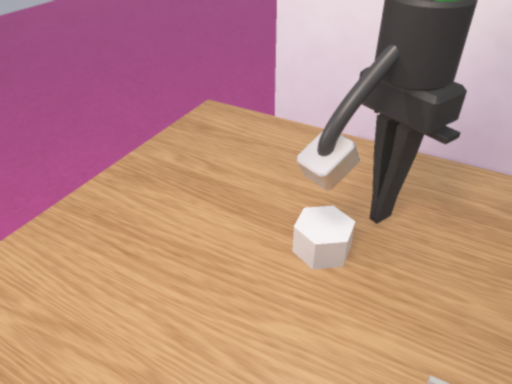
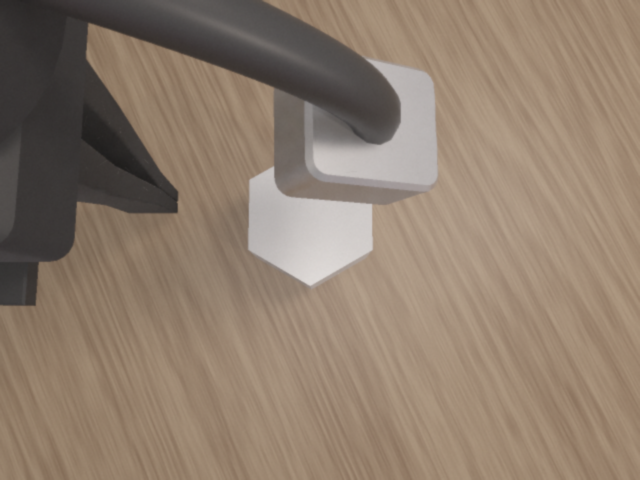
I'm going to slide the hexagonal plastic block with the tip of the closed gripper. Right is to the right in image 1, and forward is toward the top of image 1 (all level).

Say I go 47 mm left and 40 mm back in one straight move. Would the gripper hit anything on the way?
Yes
